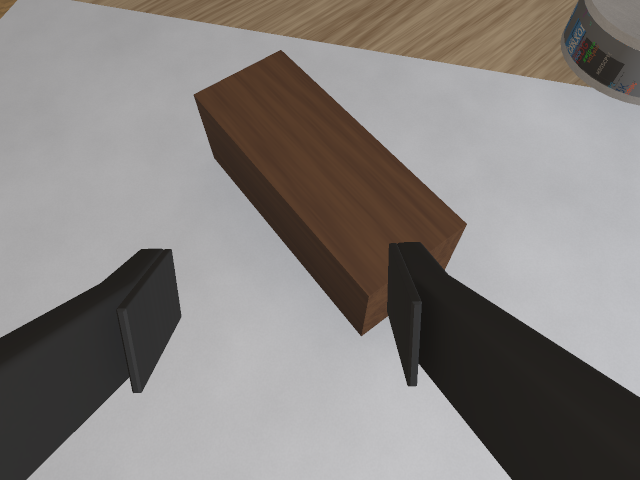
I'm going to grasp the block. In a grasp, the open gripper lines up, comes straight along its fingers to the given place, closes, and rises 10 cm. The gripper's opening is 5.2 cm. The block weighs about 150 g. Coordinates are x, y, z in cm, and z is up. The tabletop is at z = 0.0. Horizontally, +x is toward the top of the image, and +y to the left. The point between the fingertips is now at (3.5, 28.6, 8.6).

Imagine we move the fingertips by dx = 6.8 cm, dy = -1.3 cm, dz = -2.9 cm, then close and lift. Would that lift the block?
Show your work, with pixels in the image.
Open fingertips: (259, 147) and (400, 144)
Their height above the table: 5.7 cm
Way in: clear.
Between the pads: nothing. They close 0.8 cm to the side of it.
Answer: No
